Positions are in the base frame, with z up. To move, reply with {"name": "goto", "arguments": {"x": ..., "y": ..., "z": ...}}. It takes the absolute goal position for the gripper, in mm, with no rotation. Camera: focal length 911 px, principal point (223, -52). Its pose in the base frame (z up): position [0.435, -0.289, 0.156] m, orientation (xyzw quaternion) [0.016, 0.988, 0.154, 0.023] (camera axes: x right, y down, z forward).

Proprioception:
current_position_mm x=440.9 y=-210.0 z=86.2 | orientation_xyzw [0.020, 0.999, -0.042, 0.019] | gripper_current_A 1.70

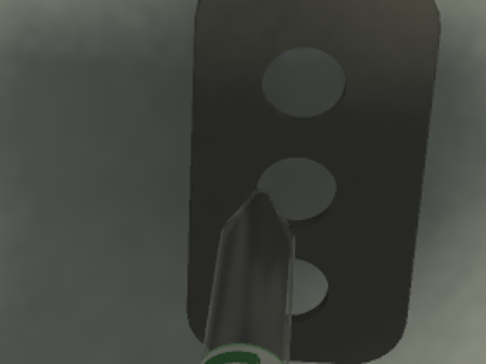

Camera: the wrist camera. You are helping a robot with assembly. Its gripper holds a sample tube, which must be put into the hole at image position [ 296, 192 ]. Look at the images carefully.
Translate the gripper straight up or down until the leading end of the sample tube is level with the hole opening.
{"name": "goto", "arguments": {"x": 440.9, "y": -210.0, "z": 68.7}}
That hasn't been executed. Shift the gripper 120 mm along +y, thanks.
{"name": "goto", "arguments": {"x": 440.9, "y": -90.0, "z": 86.2}}
